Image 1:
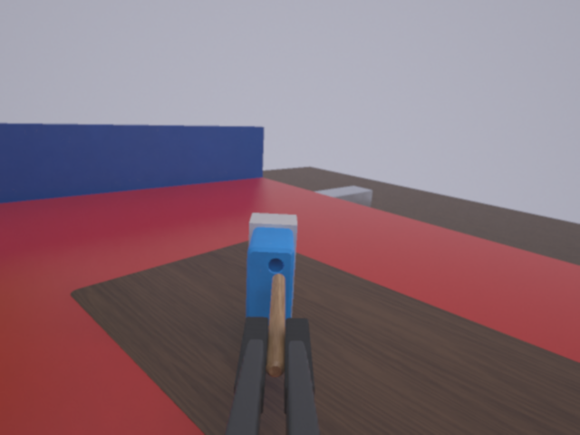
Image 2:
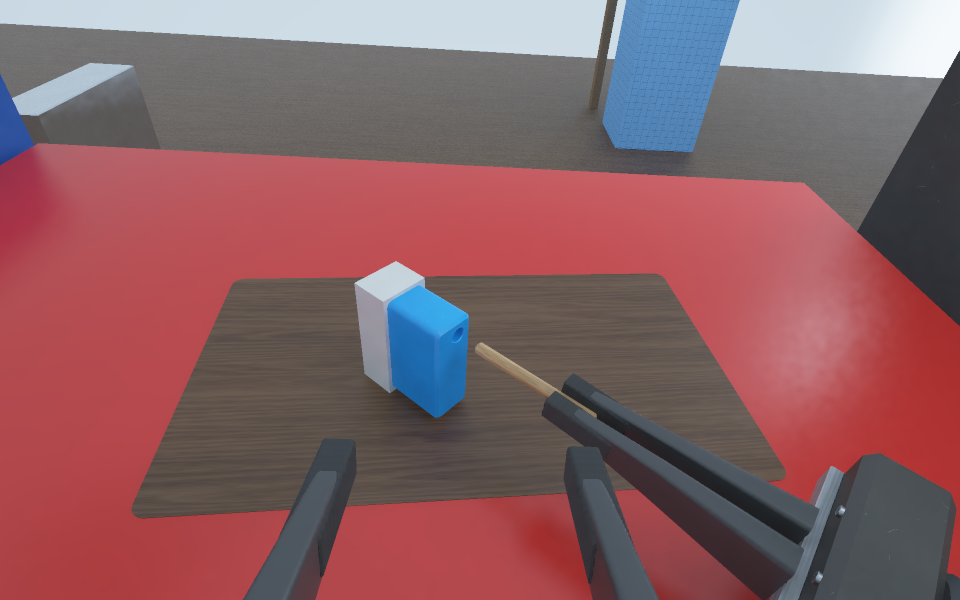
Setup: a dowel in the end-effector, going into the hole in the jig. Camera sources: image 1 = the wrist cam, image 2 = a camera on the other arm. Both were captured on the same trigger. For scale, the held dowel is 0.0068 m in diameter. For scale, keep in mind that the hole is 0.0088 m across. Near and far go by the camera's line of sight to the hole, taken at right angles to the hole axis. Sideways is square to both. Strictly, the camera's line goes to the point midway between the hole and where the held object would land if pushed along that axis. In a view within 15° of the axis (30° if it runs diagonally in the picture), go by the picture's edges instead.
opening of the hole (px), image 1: [275, 265]
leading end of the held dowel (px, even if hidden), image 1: [278, 278]
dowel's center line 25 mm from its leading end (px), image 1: [277, 301]
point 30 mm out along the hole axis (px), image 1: [274, 290]
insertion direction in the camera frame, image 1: [-0.01, -0.28, 0.96]
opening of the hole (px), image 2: [458, 335]
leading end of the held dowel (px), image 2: [477, 347]
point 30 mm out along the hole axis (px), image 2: [499, 361]
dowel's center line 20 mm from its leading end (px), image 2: [506, 365]
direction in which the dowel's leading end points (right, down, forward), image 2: [-0.76, -0.43, 0.49]
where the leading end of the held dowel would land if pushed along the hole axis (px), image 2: [460, 336]
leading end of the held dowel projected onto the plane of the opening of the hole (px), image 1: [279, 268]
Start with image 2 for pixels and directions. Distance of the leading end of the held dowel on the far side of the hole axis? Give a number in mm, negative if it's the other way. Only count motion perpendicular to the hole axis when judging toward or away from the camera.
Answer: 3
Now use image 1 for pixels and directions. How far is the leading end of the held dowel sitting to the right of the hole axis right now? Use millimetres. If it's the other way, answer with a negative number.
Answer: 2
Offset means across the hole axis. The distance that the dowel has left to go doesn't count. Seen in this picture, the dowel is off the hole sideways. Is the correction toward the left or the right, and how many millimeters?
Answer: Toward the left, 2 mm
